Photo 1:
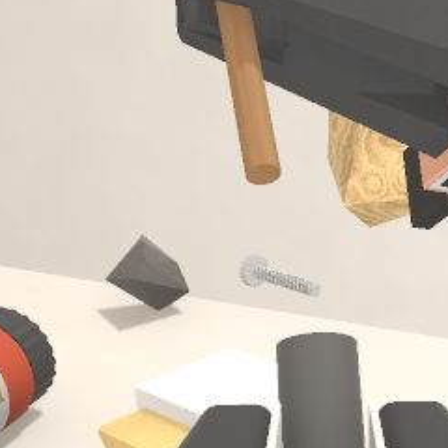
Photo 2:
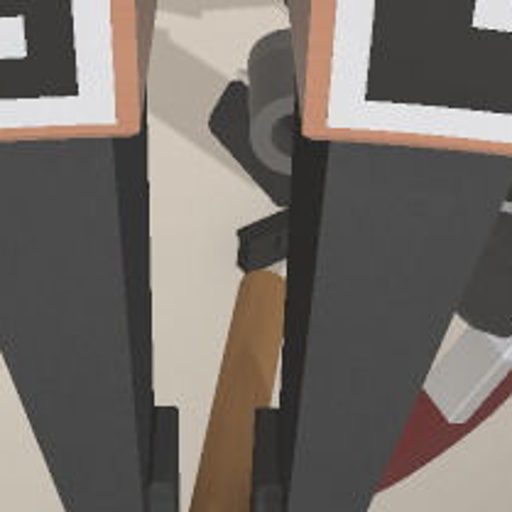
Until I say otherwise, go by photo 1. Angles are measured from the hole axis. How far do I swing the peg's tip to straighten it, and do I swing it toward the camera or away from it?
6°, away from the camera
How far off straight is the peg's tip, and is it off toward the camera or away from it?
6°, toward the camera
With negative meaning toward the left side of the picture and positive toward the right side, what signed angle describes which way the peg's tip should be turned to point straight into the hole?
-6°
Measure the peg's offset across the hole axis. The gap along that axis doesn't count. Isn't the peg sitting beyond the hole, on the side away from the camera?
Yes
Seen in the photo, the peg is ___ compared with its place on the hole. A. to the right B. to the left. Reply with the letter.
B
